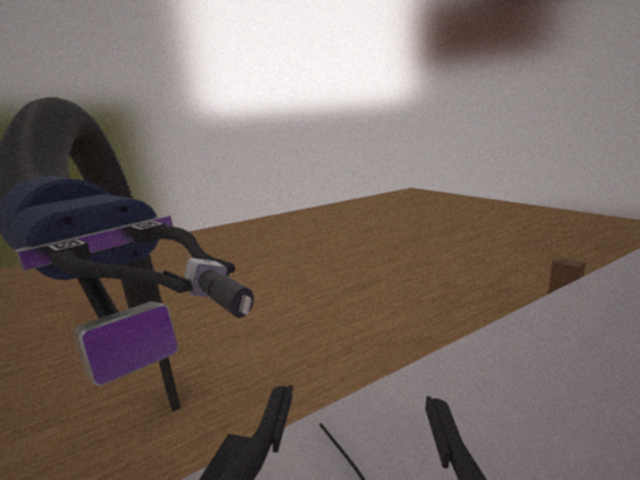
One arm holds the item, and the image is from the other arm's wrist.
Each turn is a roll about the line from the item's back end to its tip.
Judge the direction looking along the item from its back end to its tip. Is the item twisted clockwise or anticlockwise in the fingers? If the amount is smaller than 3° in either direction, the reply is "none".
anticlockwise
